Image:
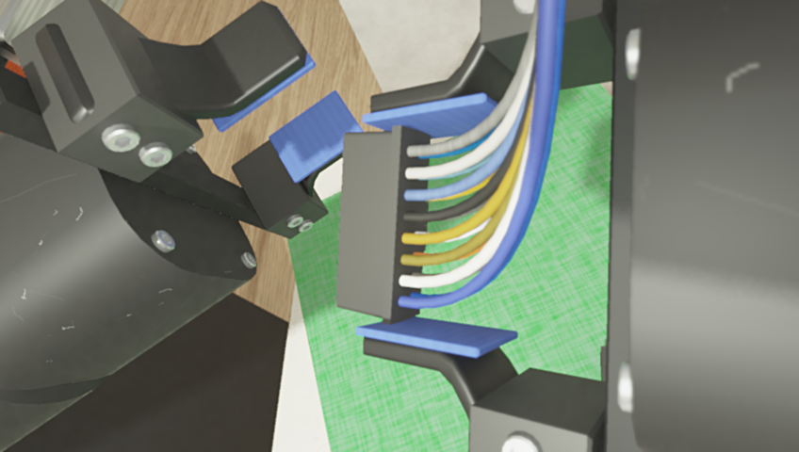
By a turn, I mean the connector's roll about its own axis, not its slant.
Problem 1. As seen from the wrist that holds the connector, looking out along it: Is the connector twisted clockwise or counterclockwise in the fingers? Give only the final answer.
Counterclockwise
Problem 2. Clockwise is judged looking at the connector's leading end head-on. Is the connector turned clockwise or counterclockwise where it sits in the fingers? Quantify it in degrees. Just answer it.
Clockwise, 5°
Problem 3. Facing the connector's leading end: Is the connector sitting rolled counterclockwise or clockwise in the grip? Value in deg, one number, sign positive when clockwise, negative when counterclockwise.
+5
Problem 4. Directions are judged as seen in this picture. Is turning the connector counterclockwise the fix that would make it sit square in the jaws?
No
